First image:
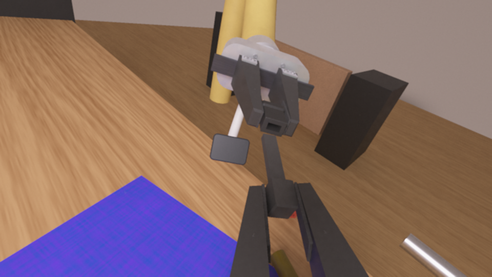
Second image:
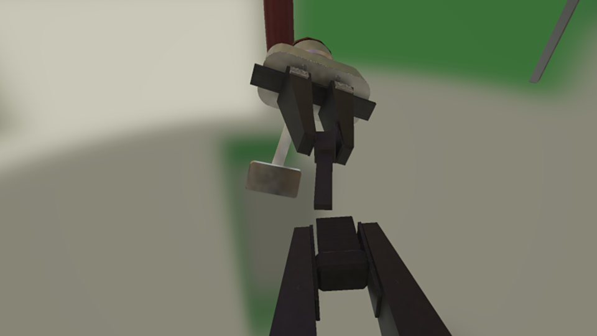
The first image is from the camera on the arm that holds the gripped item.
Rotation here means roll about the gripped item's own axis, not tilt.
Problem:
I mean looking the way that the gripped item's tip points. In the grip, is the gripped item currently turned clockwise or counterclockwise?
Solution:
clockwise

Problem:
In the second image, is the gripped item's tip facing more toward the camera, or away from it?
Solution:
toward
